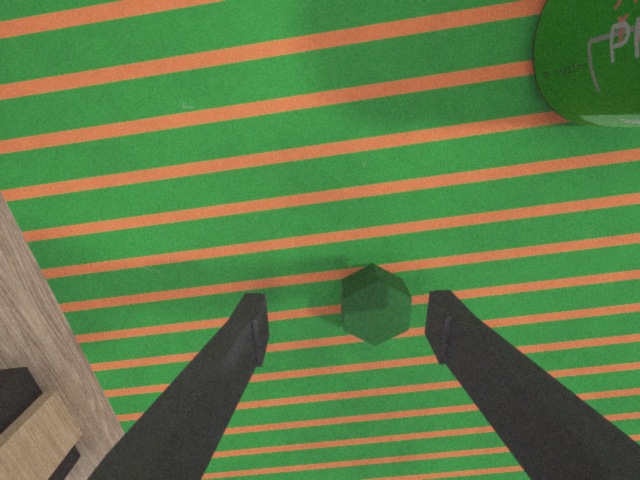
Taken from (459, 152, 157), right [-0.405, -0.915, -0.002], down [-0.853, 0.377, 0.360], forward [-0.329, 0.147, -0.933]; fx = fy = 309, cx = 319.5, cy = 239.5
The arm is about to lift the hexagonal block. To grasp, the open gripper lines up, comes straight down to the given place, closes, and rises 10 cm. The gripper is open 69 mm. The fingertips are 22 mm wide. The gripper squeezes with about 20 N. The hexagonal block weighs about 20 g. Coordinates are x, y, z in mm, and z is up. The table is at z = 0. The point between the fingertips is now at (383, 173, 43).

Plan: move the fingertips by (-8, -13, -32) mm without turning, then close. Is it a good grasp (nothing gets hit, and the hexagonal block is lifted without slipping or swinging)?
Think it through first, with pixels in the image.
Open fingertips: (306, 283) and (435, 280)
Their height above the table: 11 mm
Way in: clear.
The fingers overlap it by 9 mm from their tips.
Width at the pads: 34 mm
Once gripped, the pads press on it head-on.
Weight: about 20 g
Center of mass: (373, 303), 12 mm horizontally from the middle of where it's gripped
The pads can hold that.
Answer: Yes
